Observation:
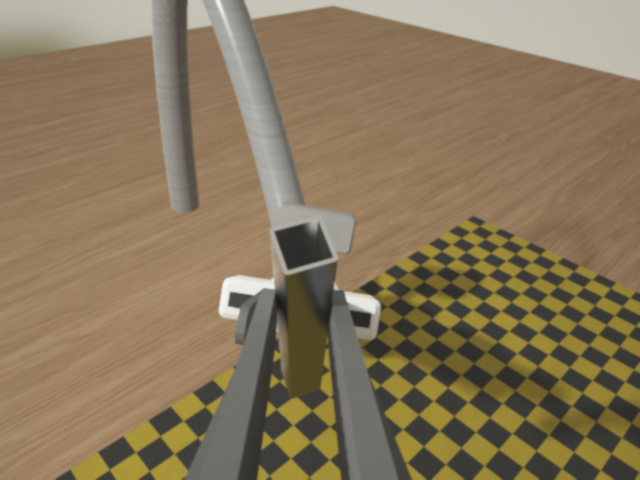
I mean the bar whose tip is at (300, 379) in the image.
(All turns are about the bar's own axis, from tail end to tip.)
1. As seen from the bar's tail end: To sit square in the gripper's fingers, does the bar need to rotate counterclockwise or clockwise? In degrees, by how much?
Clockwise, 19°
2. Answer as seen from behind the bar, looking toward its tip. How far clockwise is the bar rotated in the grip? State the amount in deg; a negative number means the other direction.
-19
